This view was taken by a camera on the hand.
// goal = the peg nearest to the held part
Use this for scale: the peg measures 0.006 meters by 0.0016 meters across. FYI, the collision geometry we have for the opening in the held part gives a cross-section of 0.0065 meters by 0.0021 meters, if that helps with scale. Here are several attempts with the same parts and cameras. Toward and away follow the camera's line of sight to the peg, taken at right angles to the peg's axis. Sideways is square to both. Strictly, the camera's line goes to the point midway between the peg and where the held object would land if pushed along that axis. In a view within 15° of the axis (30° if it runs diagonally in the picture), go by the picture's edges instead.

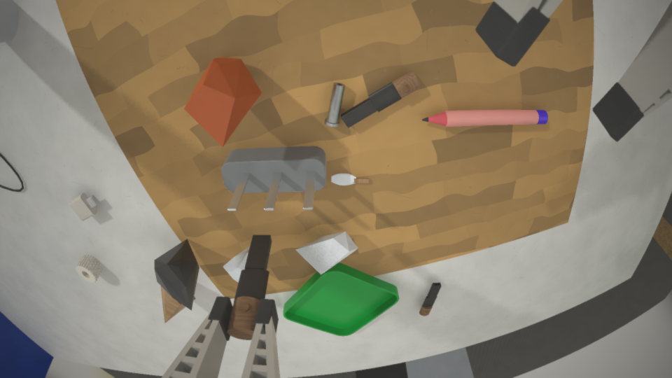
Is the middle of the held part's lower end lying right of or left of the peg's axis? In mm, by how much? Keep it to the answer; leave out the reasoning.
0 mm
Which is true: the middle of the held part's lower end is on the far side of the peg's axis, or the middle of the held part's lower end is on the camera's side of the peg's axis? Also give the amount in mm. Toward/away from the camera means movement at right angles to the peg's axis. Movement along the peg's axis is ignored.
0 mm
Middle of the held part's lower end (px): [262, 238]

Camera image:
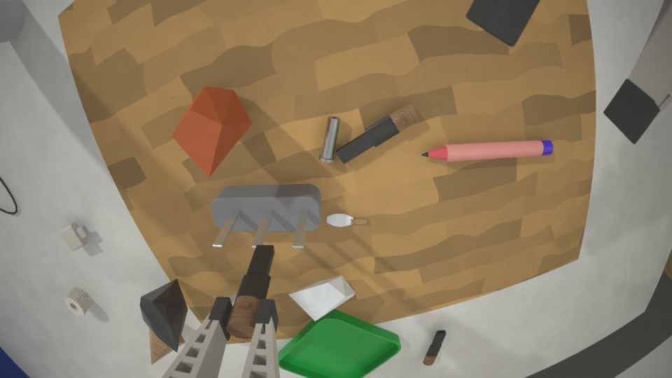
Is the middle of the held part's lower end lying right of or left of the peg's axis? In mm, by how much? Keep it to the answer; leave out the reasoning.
5 mm right
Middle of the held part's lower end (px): [265, 248]
